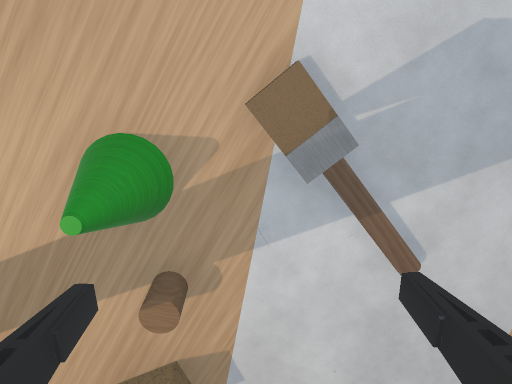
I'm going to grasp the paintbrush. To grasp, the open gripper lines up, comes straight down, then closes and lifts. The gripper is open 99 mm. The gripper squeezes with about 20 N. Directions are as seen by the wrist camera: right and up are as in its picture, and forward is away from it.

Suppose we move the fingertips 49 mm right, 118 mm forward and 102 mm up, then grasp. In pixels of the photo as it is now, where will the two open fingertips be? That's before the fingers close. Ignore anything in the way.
(252, 90) and (398, 87)

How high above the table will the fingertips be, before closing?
10 mm

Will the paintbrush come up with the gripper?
No.

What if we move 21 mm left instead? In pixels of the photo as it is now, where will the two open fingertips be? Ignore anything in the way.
(31, 296) and (335, 285)

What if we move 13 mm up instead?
(96, 255) and (399, 245)

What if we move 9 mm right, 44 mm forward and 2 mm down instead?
(161, 271) and (379, 263)

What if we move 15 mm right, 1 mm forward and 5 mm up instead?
(143, 280) and (441, 270)

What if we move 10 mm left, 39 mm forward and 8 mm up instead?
(115, 252) and (341, 244)

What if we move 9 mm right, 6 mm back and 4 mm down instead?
(117, 316) and (438, 304)

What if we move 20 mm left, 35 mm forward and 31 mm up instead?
(88, 199) and (320, 192)

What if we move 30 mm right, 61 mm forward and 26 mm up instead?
(212, 207) and (408, 201)
